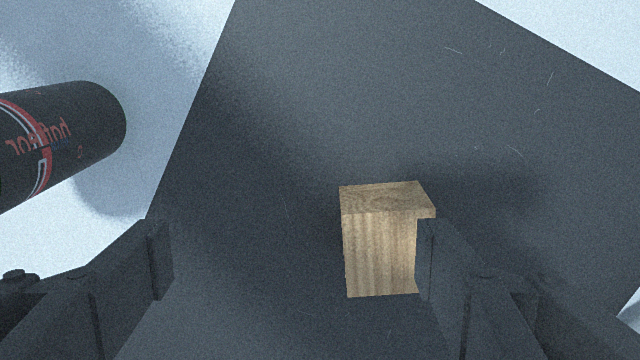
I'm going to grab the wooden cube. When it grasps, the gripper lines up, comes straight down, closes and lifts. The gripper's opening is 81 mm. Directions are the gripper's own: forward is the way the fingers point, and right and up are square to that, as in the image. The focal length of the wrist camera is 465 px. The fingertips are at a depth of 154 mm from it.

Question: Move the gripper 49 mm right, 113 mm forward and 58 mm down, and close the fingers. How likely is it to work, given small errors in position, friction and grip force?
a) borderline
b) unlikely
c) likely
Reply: a

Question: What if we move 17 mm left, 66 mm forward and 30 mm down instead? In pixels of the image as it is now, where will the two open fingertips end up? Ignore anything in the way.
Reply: [186, 245] and [352, 245]

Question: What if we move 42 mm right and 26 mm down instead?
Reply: [299, 317] and [533, 317]

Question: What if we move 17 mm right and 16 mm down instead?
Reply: [225, 292] and [462, 292]

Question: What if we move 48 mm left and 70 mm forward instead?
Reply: [117, 186] and [286, 185]
